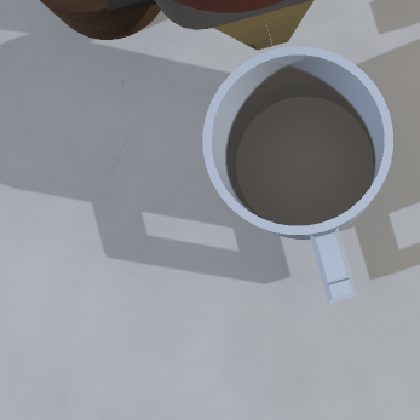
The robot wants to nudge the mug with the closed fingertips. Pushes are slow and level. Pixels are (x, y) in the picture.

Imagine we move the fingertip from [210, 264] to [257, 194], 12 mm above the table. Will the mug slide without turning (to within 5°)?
No
